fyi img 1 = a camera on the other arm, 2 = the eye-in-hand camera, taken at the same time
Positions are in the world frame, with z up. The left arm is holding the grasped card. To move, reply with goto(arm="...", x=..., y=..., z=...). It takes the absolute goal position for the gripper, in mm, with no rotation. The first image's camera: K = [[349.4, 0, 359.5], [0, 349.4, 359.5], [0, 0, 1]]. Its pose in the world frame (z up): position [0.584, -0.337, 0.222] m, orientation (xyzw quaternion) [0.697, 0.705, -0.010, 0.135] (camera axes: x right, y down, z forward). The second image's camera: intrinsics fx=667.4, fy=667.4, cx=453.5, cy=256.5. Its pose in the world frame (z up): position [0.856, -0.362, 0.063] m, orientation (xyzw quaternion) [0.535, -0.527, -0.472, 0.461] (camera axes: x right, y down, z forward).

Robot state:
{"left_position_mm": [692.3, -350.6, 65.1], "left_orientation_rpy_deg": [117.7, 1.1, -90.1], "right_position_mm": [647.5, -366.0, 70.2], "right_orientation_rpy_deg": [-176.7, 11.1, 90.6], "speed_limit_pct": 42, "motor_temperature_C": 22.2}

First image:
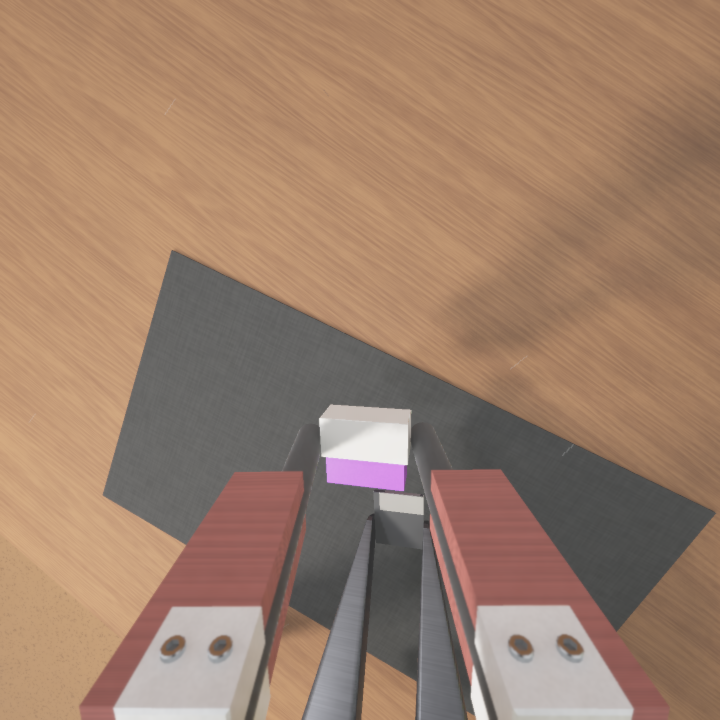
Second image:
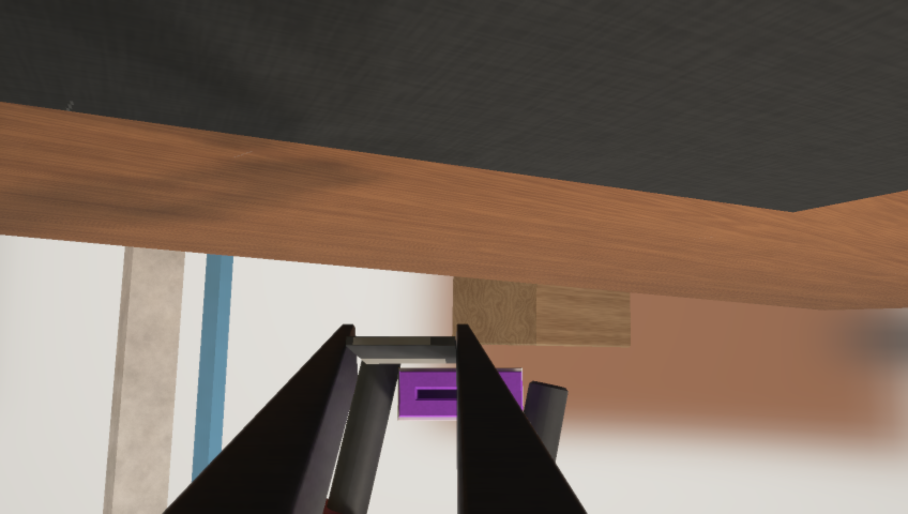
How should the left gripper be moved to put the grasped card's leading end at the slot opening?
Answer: goto(arm="left", x=681.4, y=-363.8, z=74.5)
